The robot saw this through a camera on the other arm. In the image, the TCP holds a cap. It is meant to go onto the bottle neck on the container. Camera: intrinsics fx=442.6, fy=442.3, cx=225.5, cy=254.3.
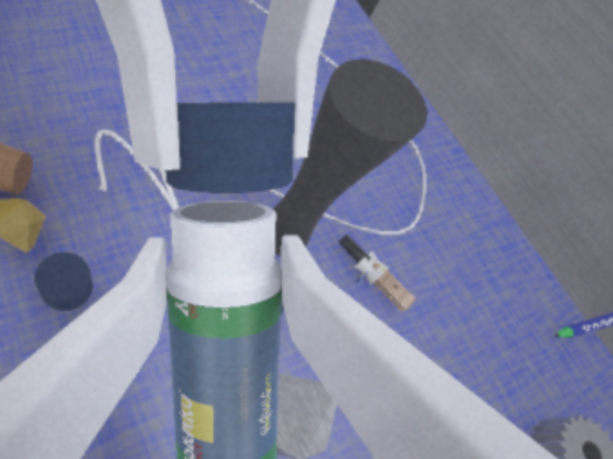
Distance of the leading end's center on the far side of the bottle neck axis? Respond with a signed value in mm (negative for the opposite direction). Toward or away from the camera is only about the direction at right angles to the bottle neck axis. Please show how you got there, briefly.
Leading end at (229, 181), bottle neck at (223, 211)
Gap along the axis ≈ 7.1 mm
Pushed straight on, it lands at (229, 212)
Its miss has a component of 1.6 px towards the camera
Scale that way ≈ 1.06 px/mm
Offset = 1.6 / 1.06 = 1.5 mm
=> -1.5
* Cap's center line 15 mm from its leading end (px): (228, 108)
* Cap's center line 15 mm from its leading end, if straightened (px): (228, 108)
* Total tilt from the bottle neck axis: 0°
